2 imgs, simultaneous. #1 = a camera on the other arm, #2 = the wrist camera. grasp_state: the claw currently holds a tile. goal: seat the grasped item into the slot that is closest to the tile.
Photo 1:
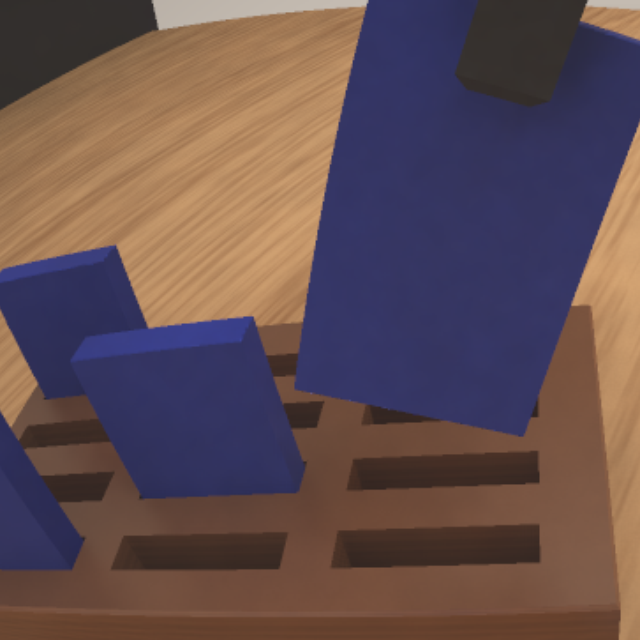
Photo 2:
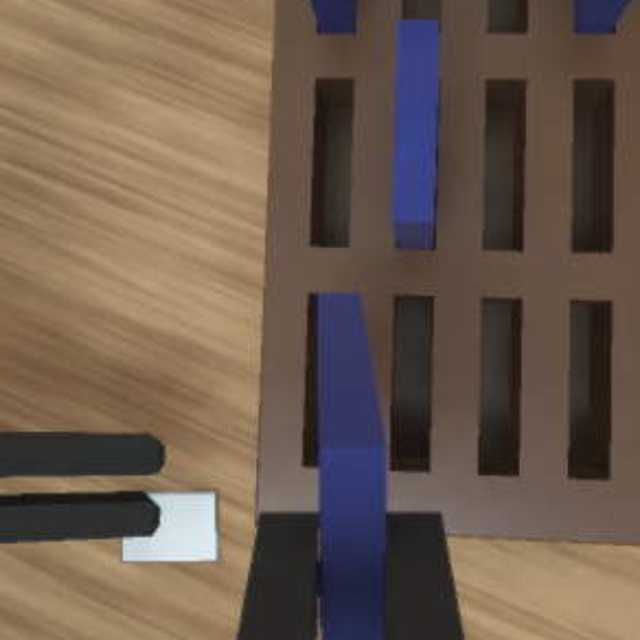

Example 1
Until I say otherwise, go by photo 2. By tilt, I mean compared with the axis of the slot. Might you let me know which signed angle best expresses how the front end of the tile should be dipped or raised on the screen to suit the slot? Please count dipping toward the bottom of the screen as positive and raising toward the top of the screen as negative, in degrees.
+20°
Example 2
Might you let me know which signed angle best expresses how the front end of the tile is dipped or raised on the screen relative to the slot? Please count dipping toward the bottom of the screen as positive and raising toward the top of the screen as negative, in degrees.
-20°
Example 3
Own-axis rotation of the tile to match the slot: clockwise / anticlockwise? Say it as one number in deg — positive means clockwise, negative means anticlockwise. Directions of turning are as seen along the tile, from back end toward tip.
1
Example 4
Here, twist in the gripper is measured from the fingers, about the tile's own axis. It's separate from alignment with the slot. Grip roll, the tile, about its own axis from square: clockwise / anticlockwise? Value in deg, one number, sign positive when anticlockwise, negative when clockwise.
0
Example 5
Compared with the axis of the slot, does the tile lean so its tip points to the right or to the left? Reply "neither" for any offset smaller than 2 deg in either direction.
left
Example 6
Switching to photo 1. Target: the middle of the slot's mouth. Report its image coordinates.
(434, 546)
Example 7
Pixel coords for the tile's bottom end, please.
(411, 400)
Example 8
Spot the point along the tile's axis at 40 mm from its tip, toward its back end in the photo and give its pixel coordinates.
(481, 137)
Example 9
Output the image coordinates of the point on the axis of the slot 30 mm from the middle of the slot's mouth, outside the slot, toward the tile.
(403, 411)
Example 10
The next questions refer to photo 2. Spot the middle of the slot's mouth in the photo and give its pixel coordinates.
(324, 379)
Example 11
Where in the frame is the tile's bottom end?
(339, 387)
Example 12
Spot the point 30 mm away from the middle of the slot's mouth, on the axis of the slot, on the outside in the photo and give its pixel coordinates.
(304, 387)
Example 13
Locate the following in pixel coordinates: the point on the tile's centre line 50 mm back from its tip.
(350, 555)
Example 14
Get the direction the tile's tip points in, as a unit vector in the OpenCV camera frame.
[-0.04, -0.27, 0.96]
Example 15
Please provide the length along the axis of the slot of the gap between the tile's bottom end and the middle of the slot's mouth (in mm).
27.1 mm
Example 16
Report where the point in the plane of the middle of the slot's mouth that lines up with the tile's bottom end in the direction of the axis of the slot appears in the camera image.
(352, 380)
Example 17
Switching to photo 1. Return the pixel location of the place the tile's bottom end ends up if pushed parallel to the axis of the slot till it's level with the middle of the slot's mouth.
(437, 520)
